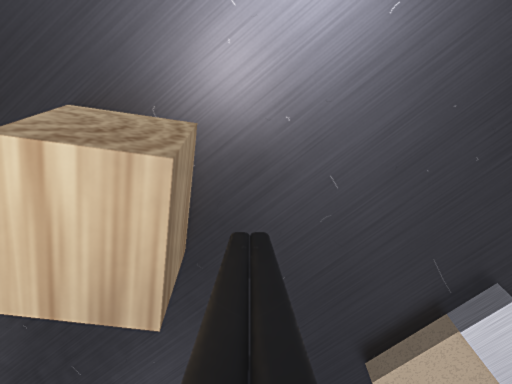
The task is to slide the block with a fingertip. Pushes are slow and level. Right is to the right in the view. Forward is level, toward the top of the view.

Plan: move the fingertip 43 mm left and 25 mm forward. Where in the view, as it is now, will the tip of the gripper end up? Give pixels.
(105, 166)

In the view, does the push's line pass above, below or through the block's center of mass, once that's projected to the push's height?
Above it

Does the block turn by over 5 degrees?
Yes.

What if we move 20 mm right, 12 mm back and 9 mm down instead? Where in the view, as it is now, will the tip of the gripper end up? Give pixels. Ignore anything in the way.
(307, 259)

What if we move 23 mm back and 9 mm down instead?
(250, 287)

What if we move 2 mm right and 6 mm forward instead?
(254, 223)

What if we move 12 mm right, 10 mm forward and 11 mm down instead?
(286, 199)

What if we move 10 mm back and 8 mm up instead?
(249, 281)

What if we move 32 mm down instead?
(249, 203)

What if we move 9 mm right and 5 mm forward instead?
(279, 226)
